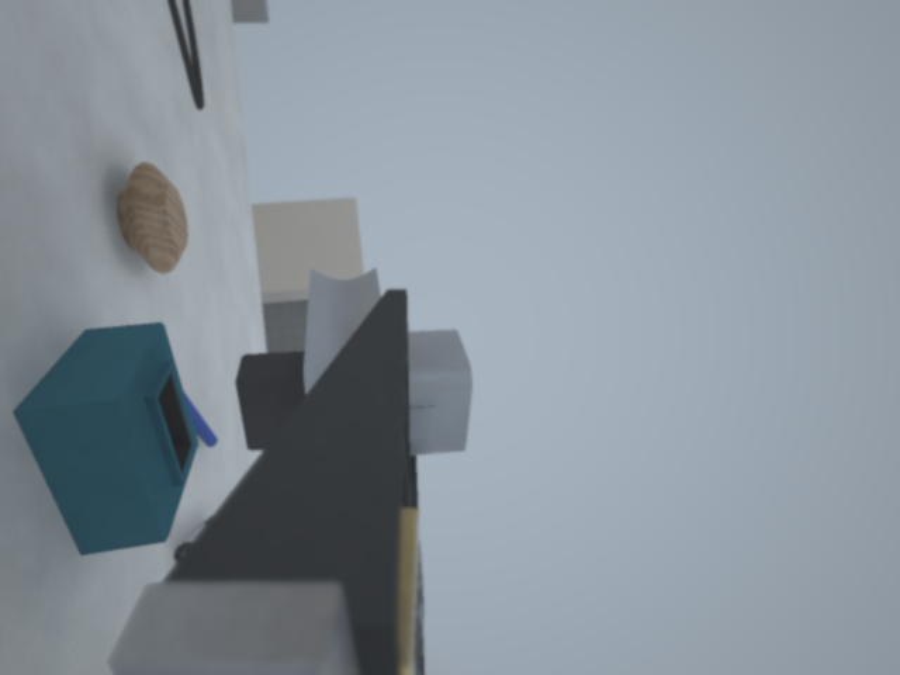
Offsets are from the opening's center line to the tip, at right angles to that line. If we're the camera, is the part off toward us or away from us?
toward us

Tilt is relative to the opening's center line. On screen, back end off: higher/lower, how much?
Lower, 3°

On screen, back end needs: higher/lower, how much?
Higher, 3°

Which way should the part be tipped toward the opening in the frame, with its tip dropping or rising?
dropping

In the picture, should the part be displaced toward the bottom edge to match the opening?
Yes

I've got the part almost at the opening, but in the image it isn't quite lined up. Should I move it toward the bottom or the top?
bottom
